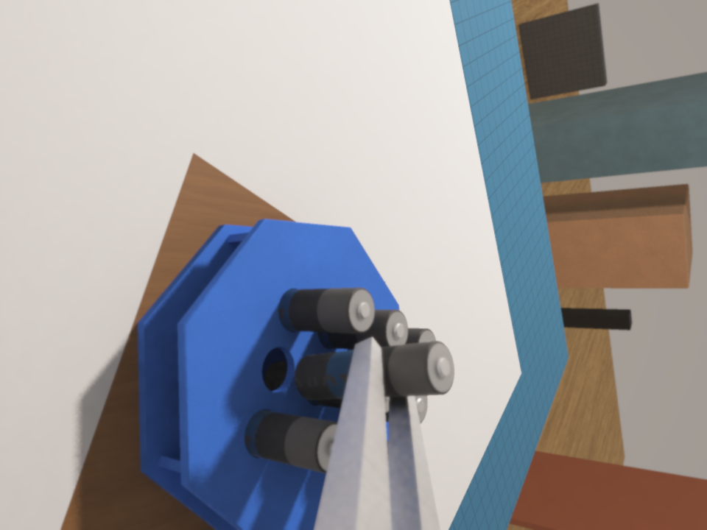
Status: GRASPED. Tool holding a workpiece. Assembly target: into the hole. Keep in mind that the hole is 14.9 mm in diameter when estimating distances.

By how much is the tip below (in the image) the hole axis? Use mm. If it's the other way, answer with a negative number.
1.5
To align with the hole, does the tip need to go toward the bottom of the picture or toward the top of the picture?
Up
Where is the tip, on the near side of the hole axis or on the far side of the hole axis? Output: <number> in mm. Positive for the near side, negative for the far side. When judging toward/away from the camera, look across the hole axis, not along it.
-4.4
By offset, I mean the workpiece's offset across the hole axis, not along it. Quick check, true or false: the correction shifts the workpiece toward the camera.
True
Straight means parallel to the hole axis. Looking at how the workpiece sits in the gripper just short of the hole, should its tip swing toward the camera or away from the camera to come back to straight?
Its tip should swing 4° toward the camera.
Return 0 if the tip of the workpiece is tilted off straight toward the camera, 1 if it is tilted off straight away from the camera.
1
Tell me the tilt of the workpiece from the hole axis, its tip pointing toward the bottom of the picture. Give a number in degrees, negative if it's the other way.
7
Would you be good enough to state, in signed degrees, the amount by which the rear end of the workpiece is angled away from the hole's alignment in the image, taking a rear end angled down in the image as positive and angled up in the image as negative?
-7°
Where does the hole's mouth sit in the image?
(278, 369)
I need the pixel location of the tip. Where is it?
(309, 377)
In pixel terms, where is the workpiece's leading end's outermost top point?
(310, 355)
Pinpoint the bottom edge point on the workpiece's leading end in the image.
(309, 399)
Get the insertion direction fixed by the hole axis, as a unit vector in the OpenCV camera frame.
[-0.78, 0.05, 0.62]
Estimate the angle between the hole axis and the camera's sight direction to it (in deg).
45
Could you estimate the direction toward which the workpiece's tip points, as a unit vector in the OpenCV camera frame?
[-0.75, 0.18, 0.63]
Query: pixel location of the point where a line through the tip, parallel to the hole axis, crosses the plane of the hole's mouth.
(287, 374)
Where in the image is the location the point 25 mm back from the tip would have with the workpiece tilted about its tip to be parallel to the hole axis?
(372, 383)
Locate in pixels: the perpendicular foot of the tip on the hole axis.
(301, 371)
